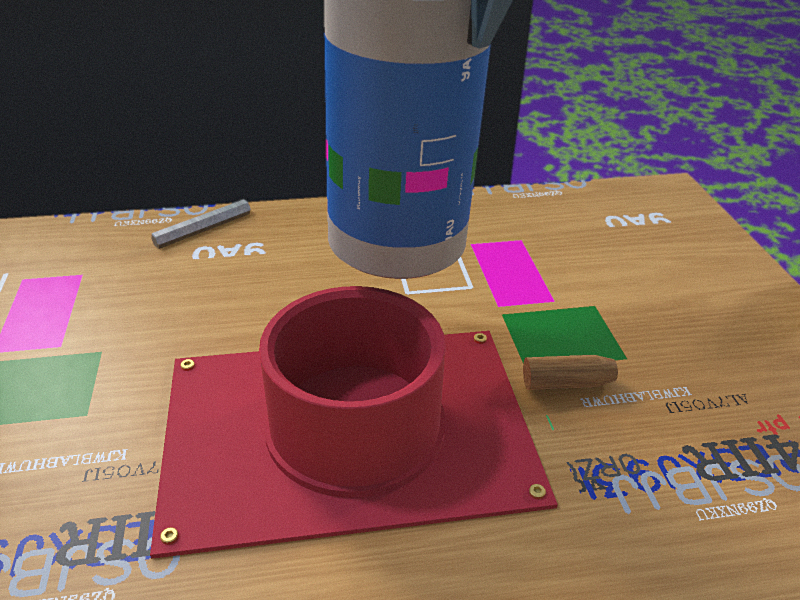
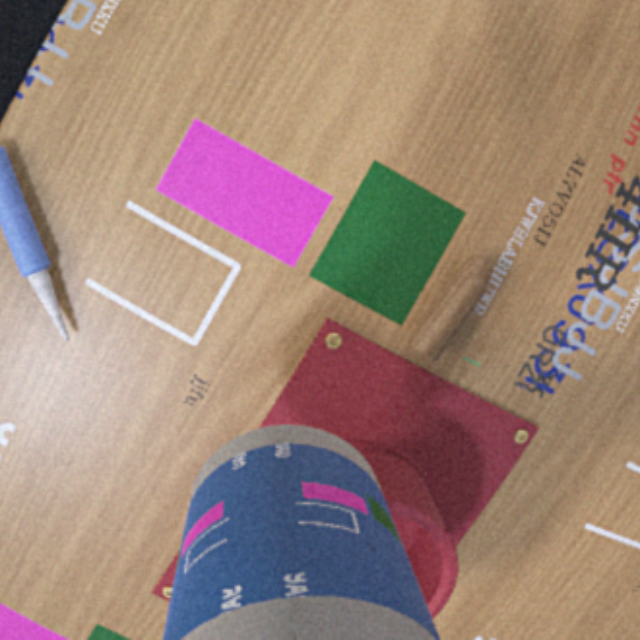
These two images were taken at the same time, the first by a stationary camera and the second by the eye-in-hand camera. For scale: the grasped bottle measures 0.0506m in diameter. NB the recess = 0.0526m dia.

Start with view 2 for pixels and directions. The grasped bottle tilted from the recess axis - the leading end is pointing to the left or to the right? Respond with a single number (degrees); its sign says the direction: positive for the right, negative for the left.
-1

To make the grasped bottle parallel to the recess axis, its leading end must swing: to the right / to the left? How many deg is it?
1 degree right

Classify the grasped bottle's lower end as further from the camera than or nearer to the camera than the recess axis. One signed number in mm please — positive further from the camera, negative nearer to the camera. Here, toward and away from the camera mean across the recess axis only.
-40

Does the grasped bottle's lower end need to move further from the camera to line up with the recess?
Yes

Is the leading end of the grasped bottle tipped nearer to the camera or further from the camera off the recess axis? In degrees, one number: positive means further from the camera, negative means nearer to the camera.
1

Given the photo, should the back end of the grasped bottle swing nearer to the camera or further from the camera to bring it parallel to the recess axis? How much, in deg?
1 degree further

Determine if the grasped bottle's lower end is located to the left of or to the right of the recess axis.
Left

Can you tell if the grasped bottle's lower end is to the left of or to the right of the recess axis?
Left
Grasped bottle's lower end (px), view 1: [396, 241]
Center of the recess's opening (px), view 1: [352, 340]
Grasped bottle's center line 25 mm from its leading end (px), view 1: [400, 181]
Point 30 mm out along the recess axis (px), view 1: [350, 267]
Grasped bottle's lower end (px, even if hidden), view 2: [285, 506]
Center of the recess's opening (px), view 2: [360, 582]
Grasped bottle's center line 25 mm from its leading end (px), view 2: [290, 555]
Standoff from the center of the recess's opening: 13 mm
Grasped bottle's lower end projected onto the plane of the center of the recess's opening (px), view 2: [284, 484]
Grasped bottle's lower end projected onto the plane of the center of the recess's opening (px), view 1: [396, 269]
